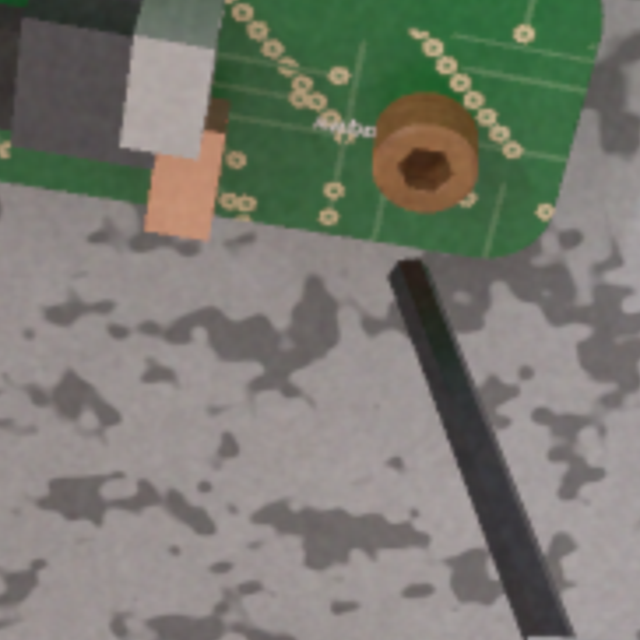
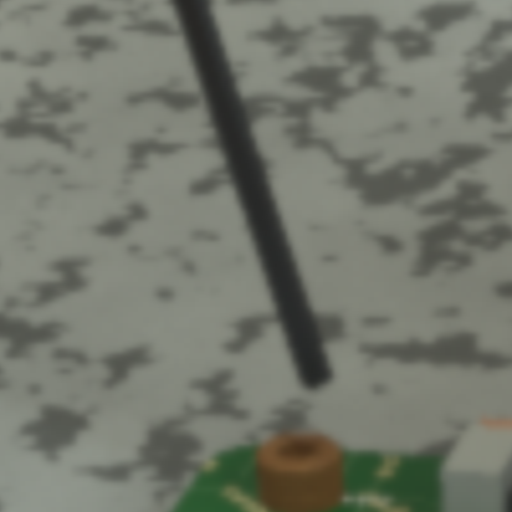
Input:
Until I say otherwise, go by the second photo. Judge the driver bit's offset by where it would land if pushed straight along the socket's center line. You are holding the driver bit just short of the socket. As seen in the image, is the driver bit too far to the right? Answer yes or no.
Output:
Yes
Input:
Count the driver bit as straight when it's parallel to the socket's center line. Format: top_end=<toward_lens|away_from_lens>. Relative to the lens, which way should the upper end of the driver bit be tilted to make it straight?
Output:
top_end=toward_lens
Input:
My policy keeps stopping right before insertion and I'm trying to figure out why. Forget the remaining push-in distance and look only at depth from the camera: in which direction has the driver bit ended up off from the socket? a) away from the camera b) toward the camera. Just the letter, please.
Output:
a
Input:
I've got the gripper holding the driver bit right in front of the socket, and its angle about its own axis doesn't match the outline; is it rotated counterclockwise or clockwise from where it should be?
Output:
It's rotated 11.1° counterclockwise from where it should be.
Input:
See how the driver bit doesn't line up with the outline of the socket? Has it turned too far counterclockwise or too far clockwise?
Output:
counterclockwise
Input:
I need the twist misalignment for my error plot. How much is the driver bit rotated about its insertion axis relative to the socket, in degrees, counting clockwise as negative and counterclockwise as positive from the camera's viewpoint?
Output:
11.1°
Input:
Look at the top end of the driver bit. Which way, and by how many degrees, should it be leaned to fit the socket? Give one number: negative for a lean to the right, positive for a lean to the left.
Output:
-13.9°
